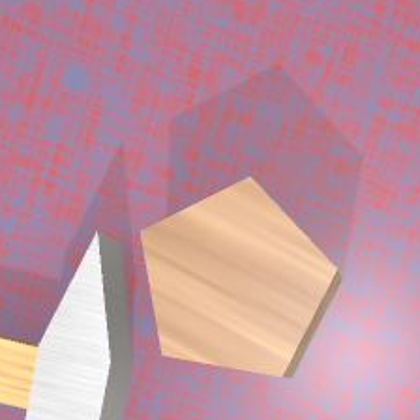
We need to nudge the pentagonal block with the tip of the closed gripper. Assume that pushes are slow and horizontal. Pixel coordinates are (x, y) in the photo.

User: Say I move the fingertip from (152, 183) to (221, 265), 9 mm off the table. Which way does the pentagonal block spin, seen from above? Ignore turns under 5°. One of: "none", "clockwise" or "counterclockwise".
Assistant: none
